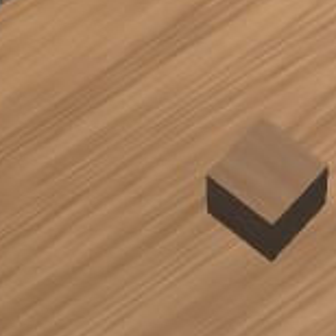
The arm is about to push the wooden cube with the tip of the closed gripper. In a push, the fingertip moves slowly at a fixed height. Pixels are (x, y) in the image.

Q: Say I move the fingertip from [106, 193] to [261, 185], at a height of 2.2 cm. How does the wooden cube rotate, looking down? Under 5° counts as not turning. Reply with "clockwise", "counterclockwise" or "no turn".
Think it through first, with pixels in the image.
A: In the image, it goes mostly right.
The center of mass is at [266, 188].
The push's line passes through the center of mass.
Pushing right, through the center of mass, slides it with almost no turn.
Answer: no turn
